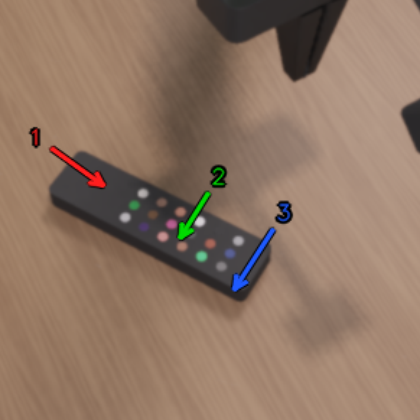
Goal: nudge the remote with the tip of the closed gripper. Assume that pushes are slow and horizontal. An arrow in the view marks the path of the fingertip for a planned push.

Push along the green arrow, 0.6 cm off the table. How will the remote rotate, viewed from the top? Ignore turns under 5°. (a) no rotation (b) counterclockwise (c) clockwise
c
